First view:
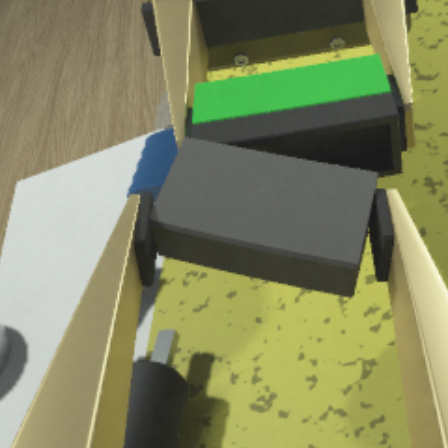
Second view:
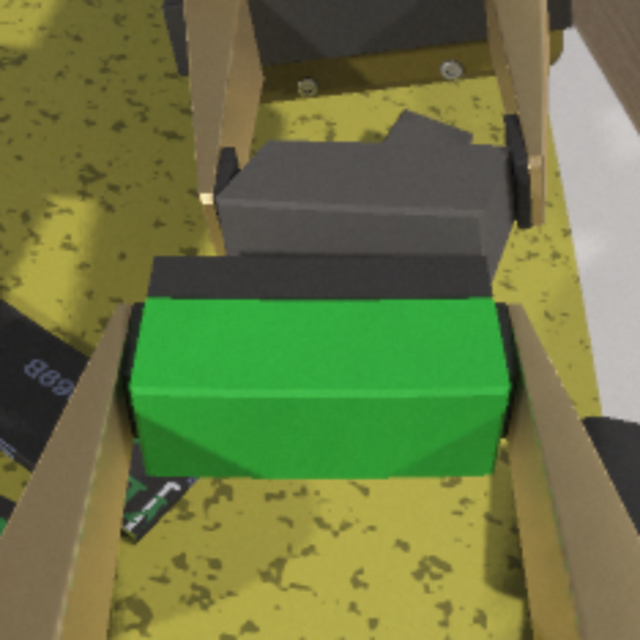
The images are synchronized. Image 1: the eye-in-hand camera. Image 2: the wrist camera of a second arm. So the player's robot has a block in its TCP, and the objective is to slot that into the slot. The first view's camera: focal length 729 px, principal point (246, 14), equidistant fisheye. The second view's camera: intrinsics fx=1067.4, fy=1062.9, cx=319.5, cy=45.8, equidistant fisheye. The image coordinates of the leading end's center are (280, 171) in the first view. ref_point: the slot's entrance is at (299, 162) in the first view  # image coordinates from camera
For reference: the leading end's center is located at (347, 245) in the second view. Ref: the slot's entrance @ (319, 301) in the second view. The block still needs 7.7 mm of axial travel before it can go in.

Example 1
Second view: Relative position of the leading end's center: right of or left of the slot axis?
Right

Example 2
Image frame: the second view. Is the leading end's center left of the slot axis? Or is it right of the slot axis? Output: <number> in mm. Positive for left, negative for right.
-4.4

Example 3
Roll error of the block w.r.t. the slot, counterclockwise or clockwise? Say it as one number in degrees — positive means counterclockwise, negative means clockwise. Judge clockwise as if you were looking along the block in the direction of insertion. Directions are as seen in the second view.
-8.9

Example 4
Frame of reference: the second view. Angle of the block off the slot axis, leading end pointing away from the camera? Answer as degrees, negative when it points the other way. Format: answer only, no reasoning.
-9.2

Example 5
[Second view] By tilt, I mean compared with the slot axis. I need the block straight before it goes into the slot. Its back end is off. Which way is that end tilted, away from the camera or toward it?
Away from the camera.

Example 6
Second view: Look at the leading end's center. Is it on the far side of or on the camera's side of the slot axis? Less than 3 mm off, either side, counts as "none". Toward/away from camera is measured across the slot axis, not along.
Camera's side

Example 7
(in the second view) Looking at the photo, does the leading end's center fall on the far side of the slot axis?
No

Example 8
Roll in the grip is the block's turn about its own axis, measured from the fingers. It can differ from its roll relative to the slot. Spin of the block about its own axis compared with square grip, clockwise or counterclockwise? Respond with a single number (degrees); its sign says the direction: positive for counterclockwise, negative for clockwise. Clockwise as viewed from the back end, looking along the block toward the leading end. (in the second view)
+1.5

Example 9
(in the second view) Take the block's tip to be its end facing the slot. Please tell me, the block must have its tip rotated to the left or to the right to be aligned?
To the right.
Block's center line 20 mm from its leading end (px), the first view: (256, 244)
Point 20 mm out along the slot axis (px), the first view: (306, 221)
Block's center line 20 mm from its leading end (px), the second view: (383, 188)
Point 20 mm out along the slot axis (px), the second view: (319, 220)
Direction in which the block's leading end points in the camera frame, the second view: [-0.33, 0.33, -0.88]
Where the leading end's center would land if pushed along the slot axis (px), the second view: (348, 278)
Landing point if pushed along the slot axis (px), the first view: (278, 150)

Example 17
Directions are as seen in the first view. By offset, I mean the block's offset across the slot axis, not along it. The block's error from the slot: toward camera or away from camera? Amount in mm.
Toward camera, 4.5 mm.

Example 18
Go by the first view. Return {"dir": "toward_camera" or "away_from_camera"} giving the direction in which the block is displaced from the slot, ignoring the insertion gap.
{"dir": "toward_camera"}

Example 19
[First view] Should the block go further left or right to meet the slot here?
right

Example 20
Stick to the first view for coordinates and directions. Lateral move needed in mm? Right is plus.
4.6 mm
